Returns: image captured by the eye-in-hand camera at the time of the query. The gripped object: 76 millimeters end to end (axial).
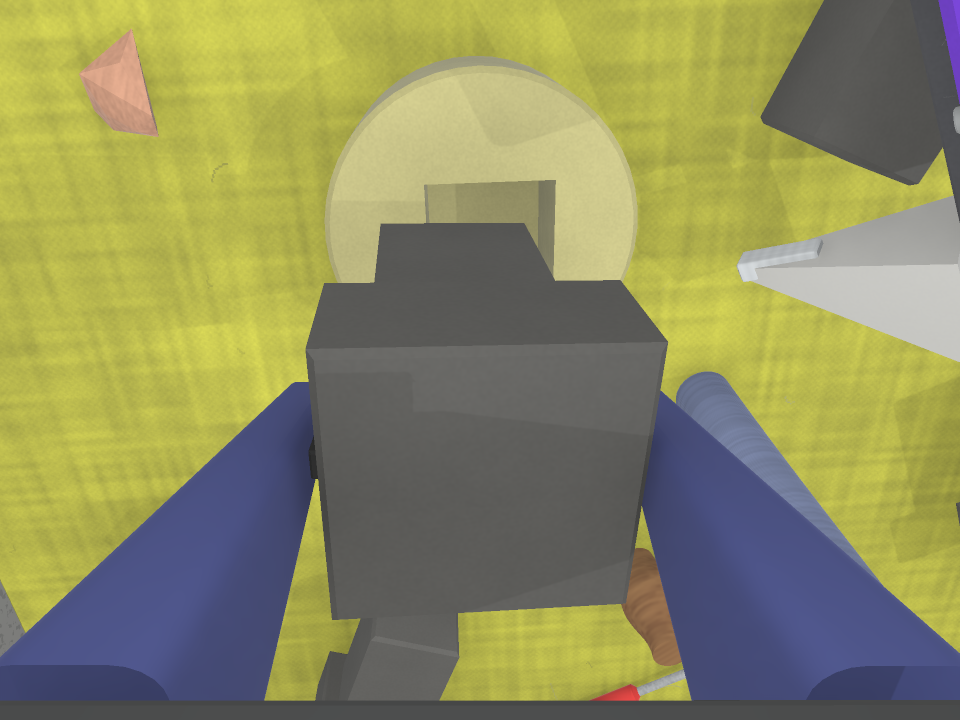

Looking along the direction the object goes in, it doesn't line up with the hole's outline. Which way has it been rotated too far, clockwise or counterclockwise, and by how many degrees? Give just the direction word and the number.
clockwise 2.8

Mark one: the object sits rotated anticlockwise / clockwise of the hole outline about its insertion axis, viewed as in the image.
clockwise

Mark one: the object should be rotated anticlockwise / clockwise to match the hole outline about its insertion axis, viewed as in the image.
anticlockwise

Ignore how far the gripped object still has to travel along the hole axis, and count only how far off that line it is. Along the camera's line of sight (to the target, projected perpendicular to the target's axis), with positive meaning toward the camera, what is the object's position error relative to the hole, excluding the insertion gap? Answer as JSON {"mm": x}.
{"mm": -2}

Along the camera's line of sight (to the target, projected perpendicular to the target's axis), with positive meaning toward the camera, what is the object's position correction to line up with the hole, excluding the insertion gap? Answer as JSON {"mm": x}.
{"mm": 2}

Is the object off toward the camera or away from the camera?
away from the camera

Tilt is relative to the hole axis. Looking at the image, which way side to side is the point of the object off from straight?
Left

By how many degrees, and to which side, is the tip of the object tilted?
2.3° to the left

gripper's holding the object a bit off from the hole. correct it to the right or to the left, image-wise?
to the right

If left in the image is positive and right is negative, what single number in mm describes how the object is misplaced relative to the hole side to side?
+11 mm

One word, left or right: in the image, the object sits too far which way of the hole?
left
